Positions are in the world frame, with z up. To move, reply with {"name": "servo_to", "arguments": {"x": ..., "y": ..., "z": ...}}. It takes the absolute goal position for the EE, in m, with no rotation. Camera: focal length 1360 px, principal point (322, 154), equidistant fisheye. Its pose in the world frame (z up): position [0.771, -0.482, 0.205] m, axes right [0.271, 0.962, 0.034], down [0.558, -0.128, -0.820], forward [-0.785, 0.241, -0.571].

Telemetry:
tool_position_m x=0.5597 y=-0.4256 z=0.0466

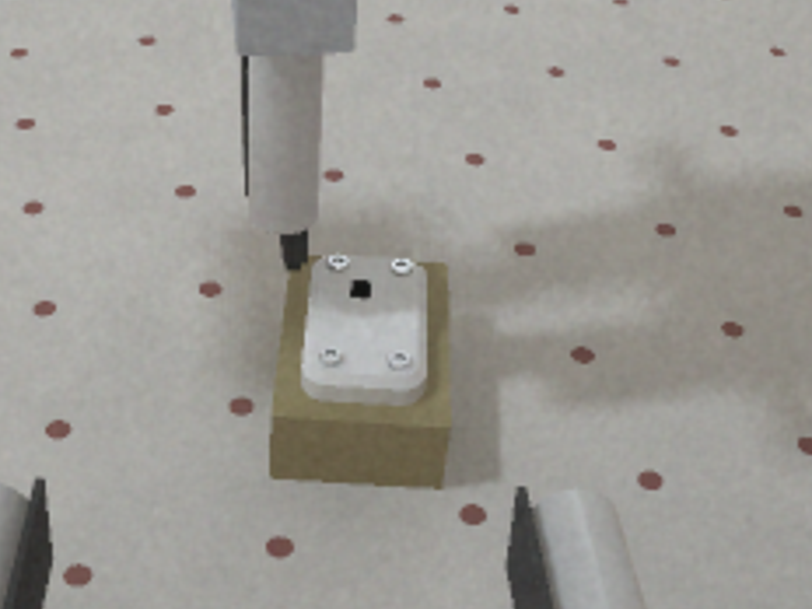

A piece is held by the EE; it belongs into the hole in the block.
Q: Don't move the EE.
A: {"name": "servo_to", "arguments": {"x": 0.5597, "y": -0.4256, "z": 0.0466}}
